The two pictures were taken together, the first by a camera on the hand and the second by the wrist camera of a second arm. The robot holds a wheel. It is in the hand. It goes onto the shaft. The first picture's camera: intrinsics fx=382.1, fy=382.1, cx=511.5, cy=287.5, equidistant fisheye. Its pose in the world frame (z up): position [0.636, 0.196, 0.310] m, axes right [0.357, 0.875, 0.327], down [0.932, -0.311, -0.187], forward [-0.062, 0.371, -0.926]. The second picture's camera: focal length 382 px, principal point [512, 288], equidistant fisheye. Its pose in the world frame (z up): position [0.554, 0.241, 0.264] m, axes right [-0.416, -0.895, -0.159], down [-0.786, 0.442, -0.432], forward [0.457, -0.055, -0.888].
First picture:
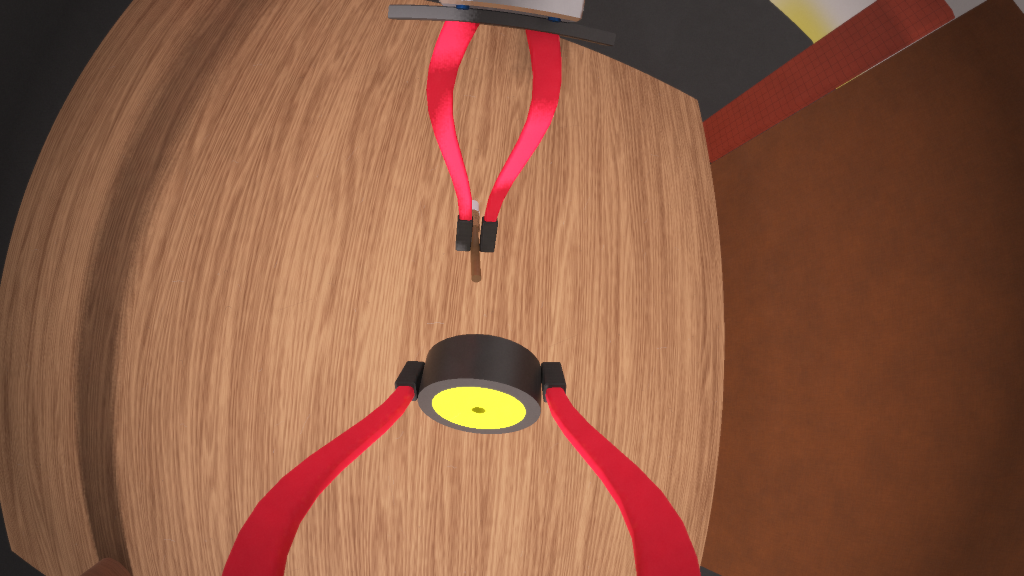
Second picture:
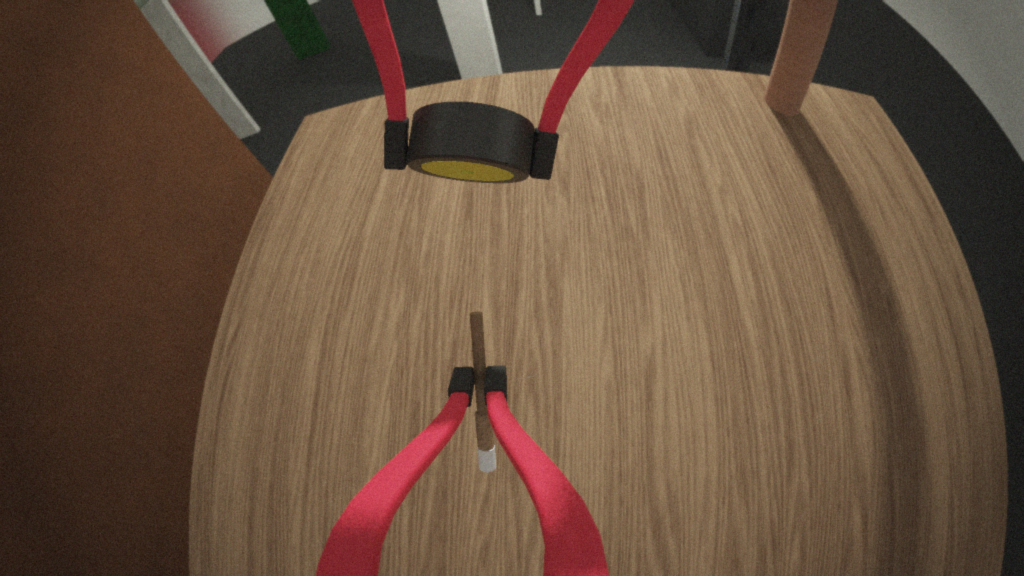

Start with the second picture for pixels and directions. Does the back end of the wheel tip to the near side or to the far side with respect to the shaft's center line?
far side
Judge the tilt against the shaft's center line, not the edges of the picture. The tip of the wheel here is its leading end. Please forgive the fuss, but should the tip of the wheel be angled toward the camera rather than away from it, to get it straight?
No
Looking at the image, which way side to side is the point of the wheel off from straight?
Left
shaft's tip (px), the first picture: [476, 278]
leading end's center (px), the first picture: [483, 367]
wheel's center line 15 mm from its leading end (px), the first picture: [479, 402]
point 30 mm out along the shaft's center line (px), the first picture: [479, 327]
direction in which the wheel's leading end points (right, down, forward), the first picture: [0.05, -0.71, 0.70]
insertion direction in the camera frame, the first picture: [-0.10, -0.68, 0.72]
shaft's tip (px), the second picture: [476, 313]
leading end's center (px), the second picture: [467, 171]
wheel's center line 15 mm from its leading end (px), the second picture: [472, 131]
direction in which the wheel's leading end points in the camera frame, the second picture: [-0.11, 0.99, 0.10]
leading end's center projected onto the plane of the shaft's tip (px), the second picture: [474, 313]
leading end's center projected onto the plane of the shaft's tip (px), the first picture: [477, 278]
